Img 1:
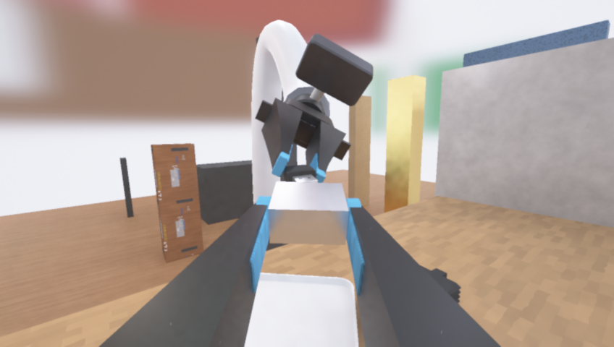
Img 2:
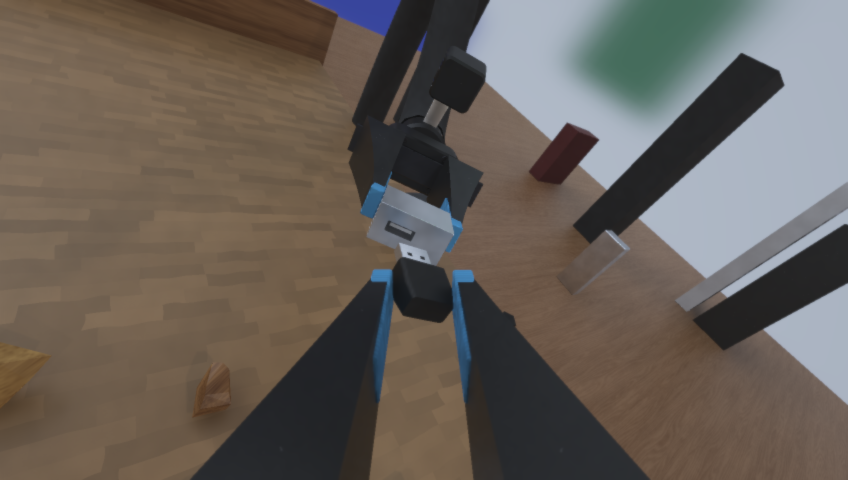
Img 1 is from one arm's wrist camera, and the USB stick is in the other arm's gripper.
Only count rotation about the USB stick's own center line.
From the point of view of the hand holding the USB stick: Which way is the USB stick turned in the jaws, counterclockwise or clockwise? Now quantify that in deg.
clockwise, 29 degrees
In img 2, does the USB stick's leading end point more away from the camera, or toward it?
away
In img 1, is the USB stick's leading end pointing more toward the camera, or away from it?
toward
